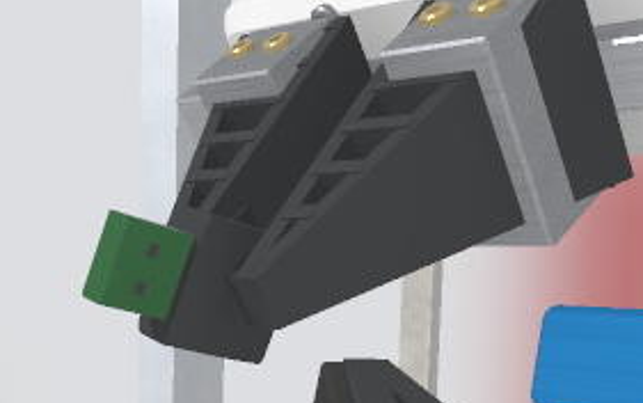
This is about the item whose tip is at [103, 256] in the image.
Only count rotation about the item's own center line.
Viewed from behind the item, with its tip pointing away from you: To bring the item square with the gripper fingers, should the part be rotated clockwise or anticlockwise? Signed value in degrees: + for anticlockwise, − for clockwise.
-14
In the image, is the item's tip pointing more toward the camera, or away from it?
toward
